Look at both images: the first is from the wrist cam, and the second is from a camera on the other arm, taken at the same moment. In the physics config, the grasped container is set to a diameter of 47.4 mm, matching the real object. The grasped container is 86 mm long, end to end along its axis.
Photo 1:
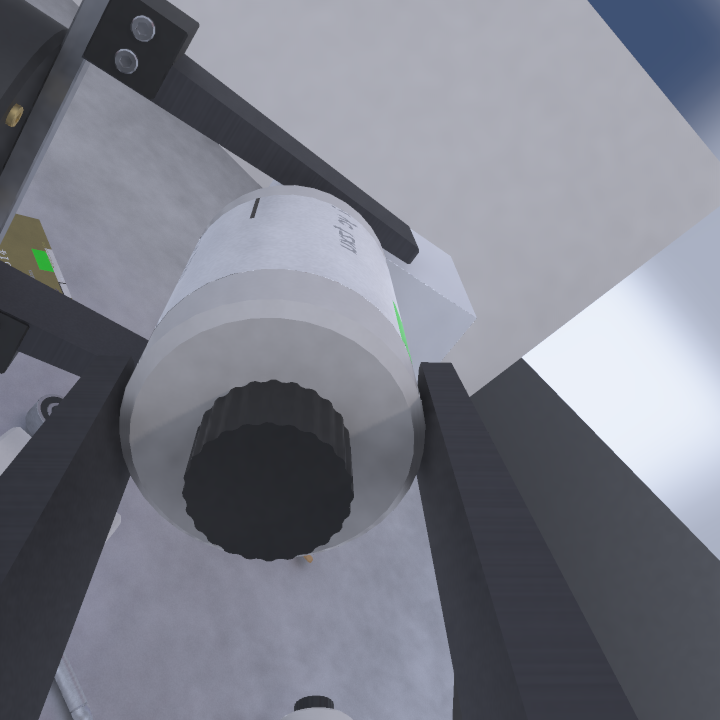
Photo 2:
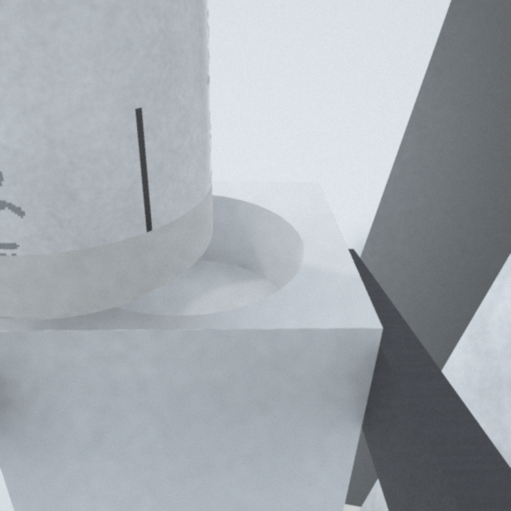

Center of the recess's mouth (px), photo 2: [185, 242]
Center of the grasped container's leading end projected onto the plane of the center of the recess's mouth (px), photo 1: [292, 268]
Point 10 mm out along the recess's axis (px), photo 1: [302, 367]
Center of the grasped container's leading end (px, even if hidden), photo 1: [290, 280]
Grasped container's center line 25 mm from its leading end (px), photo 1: [286, 320]
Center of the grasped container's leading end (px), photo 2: [72, 241]
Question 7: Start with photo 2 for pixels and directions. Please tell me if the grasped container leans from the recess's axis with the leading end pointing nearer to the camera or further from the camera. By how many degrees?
1 degree nearer
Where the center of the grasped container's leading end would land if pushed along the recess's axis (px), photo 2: [79, 284]
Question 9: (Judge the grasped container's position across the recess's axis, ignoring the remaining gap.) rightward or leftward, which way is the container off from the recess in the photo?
leftward
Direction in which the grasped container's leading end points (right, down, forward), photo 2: [-0.02, 0.86, 0.50]
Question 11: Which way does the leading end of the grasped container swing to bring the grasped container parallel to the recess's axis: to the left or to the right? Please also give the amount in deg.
1 degree left
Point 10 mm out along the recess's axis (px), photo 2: [184, 198]
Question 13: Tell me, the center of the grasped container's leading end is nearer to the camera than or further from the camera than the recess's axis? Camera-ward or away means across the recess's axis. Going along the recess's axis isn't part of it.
Nearer
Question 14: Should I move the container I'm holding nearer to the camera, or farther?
I should move it farther.
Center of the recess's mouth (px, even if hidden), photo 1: [303, 350]
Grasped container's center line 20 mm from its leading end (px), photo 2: [52, 124]
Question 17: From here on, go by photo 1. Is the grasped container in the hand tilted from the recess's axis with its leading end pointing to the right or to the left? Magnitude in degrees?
1 degree left
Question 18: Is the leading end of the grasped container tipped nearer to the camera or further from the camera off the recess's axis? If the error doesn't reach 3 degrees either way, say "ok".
ok
